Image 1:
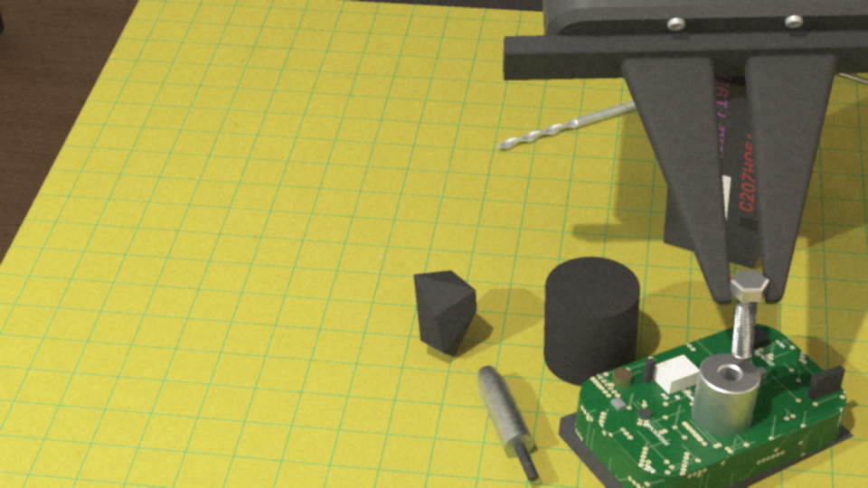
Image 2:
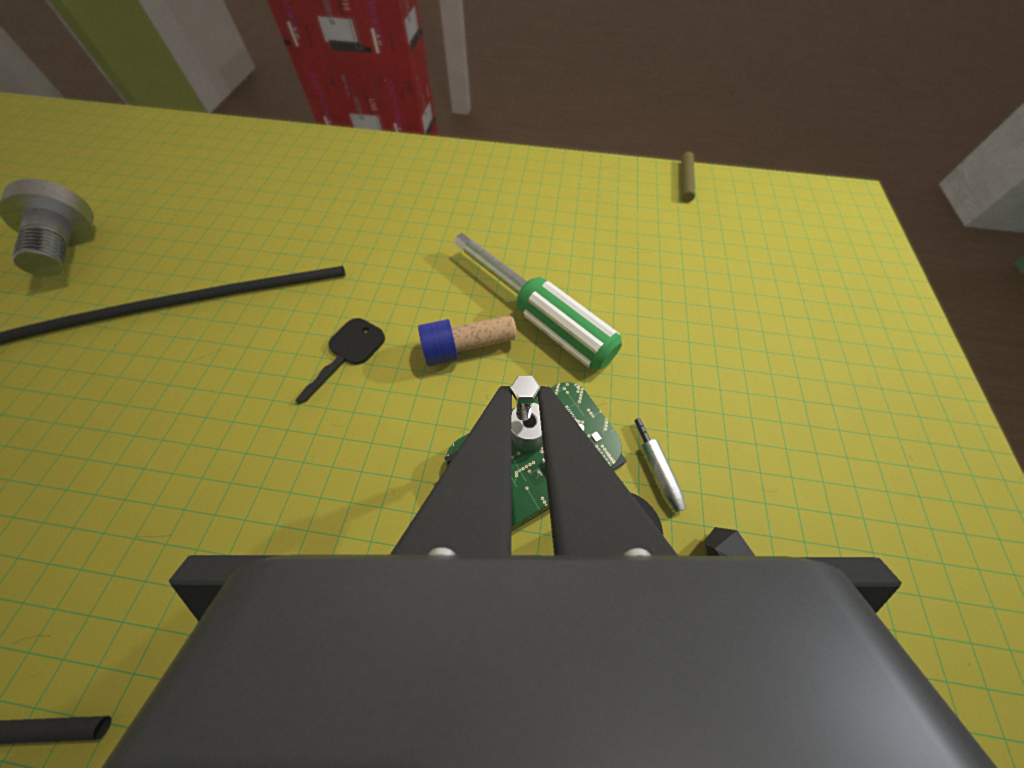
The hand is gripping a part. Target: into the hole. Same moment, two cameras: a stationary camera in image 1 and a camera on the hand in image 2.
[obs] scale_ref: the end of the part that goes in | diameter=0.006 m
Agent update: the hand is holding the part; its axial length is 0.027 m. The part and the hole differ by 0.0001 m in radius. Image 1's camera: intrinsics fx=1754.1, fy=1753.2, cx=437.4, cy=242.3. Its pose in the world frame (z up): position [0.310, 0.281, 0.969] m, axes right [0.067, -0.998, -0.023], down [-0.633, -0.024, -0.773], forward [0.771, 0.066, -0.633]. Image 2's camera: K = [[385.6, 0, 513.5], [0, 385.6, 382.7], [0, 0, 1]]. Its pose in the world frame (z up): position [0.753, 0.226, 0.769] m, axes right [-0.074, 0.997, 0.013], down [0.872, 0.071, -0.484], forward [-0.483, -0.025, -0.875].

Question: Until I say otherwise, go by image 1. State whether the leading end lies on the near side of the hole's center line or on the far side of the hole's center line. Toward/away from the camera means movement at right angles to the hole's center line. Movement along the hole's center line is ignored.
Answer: Far side

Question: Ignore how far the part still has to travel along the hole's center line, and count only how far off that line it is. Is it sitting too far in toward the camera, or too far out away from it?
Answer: Too far out away from it

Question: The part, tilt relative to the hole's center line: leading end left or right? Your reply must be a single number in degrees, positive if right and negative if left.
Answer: 4.3

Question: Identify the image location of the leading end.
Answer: (742, 352)

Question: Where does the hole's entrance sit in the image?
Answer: (730, 372)

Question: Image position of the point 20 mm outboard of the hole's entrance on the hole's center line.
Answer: (741, 319)

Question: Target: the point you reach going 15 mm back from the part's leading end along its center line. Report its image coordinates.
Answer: (746, 312)

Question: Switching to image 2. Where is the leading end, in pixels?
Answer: (523, 414)

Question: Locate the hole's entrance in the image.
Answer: (529, 420)

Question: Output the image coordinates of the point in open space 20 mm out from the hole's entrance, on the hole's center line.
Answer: (527, 402)

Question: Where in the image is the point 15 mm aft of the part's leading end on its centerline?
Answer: (524, 399)

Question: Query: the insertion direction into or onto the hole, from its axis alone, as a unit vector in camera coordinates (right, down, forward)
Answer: [0.07, 0.44, 0.89]

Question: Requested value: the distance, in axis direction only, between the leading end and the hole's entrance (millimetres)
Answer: 7.6

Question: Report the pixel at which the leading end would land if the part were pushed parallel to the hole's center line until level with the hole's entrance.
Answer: (523, 420)

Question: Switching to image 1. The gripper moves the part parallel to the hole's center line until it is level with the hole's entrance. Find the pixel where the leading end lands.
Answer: (737, 372)
